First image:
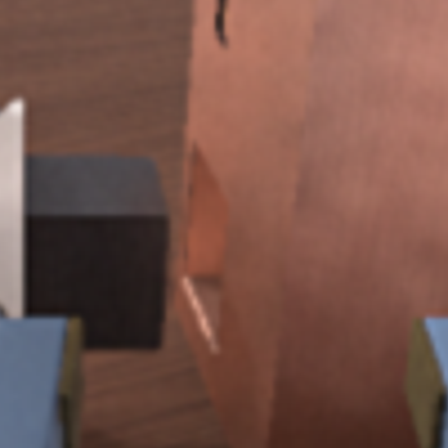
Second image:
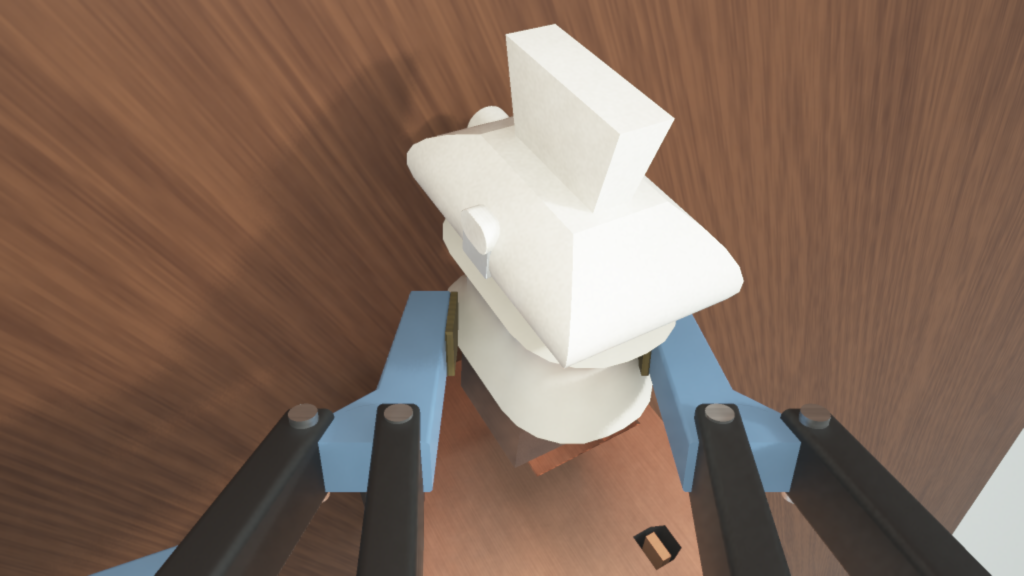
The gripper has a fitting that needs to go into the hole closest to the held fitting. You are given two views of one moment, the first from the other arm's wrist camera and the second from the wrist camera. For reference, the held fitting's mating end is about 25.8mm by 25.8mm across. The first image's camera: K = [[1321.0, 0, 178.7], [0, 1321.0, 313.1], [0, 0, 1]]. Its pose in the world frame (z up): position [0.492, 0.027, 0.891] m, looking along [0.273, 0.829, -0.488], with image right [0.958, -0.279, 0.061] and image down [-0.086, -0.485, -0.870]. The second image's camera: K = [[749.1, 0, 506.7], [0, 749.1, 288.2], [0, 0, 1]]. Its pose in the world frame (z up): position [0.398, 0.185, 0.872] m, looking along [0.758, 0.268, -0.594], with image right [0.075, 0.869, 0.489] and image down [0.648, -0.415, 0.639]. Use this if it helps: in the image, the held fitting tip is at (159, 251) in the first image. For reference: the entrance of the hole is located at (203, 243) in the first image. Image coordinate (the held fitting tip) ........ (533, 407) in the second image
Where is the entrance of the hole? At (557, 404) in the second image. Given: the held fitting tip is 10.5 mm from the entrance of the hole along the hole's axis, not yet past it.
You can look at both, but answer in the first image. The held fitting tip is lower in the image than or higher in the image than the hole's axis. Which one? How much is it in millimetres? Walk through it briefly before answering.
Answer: Tip at (159, 251), hole at (203, 243)
Gap along the axis ≈ 10.5 mm
Pushed straight in, it lands at (217, 249)
Its miss has a component of 6.3 px toward the bottom of the picture
Scale that way ≈ 5.5 px/mm
Offset = 6.3 / 5.5 = 1.1 mm
=> 1.1 mm lower
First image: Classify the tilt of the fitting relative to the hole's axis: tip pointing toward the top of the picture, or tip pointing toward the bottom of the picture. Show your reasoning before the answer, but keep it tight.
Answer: Tip at (159, 251)
20 mm back along its center line: (45, 251)
If it were straight, that would be at (46, 255)
The difference has a component of 4.1 px toward the top of the picture
At about 5.75 px/mm, that's 4.1 / 5.75 = 0.7 mm
Its back end leans asin(0.7 / 20) = 2° that way, so its tip points toward the bottom of the picture
=> Down
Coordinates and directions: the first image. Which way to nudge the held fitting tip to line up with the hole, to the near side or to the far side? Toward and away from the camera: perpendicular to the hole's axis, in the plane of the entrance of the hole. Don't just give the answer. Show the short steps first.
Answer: The first image: tip at (159, 251), hole at (203, 243)
The second image: tip at (533, 407), hole at (557, 404)
Let g be the gap along the axis, d the offset away from the first image's camera, and s the offset downward in the first image
s ≈ 1.1 mm
In the first image it looks 8.0 mm out along the axis: 0.98 g + 0.22 d = 8.0
In the second image it looks -1.3 mm out along the axis: 0.56 g + 0.74 d + 0.38 s = -1.3
Solving: g = 10.5 mm, d = -10.2 mm
=> Far side
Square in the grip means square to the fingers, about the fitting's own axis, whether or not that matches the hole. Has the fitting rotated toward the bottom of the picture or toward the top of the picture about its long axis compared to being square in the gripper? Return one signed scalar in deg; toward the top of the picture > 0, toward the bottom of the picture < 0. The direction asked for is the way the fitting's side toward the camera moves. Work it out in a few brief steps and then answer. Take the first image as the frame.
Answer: Across its tip, its midline runs from (155, 312) to (162, 187)
Square in the fingers, that would run from (152, 288) to (166, 211)
So it's rolled about 30° toward the top of the picture
=> 30
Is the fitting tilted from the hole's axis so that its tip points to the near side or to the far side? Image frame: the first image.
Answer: Near side
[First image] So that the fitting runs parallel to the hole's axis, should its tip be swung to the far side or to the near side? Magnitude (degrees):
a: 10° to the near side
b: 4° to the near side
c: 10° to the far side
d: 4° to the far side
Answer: d
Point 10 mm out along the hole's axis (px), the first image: (151, 245)
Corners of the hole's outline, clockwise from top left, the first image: (192, 139), (228, 205), (215, 352), (183, 276)
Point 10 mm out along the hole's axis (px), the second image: (559, 381)
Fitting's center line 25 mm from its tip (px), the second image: (543, 338)
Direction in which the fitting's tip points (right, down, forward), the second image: [-0.07, 0.71, 0.71]
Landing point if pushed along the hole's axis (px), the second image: (532, 431)
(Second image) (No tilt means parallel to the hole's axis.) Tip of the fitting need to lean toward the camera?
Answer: No
